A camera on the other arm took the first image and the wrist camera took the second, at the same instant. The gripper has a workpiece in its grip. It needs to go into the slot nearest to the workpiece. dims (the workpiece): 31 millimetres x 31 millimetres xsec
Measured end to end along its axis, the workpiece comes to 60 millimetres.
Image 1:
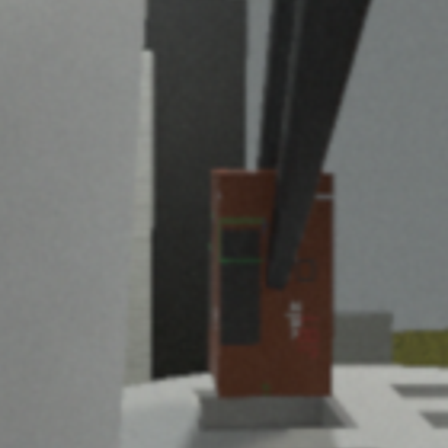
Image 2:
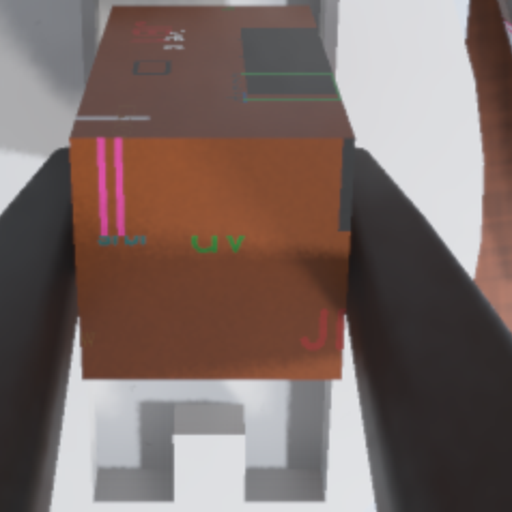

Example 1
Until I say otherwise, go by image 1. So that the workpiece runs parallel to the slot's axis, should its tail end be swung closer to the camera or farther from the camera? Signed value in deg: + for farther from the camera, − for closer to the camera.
0
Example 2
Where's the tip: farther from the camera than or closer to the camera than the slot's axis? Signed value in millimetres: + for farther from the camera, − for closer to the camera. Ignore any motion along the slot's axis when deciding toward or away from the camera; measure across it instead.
0.0
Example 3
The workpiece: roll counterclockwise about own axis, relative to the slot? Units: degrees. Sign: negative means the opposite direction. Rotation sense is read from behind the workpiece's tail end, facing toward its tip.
0
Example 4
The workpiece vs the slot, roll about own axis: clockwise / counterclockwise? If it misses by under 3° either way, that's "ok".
ok
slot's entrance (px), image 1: (269, 407)
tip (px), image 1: (268, 382)
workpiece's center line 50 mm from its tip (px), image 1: (269, 207)
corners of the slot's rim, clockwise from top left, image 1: (197, 391), (322, 389), (351, 426), (206, 428)
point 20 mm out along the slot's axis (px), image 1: (269, 337)
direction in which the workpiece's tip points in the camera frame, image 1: [-0.01, 1.00, 0.02]
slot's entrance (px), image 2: (209, 87)
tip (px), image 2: (210, 98)
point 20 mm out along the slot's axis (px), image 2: (210, 127)
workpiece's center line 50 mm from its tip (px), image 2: (211, 227)
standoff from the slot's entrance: 7.1 mm
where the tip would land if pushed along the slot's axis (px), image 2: (210, 84)
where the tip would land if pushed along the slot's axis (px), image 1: (267, 407)
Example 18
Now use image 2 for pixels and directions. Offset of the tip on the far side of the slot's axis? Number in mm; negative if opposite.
-0.4
